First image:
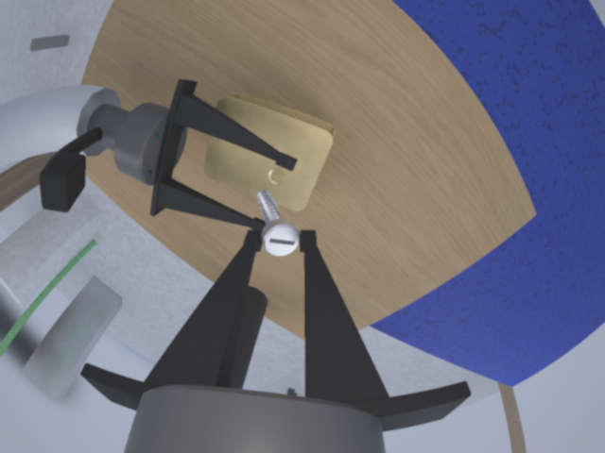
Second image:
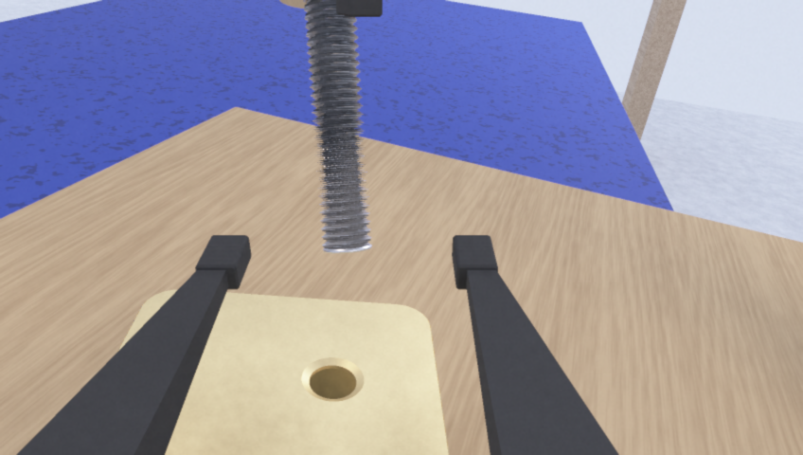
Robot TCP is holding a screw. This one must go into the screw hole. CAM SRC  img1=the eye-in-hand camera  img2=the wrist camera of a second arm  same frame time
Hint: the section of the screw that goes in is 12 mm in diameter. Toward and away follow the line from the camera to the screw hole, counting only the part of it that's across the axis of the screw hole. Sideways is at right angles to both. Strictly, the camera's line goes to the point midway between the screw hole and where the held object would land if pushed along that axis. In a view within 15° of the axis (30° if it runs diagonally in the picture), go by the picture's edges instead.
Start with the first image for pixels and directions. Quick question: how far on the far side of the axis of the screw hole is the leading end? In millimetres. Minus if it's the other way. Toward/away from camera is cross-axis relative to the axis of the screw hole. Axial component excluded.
1

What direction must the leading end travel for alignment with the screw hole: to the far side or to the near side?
Near side

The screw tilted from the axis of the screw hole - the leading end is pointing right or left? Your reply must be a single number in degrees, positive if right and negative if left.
-21
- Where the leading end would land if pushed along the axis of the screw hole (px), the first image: [276, 176]
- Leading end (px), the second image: [347, 249]

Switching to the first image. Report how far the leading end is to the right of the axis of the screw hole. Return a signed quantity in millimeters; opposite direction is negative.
-1

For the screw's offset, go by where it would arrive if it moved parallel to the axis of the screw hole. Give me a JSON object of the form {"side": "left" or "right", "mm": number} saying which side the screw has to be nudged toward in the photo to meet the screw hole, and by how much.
{"side": "right", "mm": 1}
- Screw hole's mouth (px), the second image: [333, 378]
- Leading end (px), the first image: [263, 195]
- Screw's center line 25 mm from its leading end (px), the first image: [269, 210]
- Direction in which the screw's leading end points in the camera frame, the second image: [0.06, 0.99, 0.10]
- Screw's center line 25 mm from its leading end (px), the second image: [339, 143]
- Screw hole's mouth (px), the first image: [277, 176]
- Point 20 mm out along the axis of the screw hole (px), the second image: [338, 319]

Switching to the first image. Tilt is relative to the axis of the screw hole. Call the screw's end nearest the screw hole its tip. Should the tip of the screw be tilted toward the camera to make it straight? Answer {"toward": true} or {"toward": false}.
{"toward": true}

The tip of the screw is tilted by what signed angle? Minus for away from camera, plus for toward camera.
-15°
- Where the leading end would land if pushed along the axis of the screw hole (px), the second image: [335, 381]

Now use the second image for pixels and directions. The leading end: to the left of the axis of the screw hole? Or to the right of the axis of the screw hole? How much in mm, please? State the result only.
1 mm right
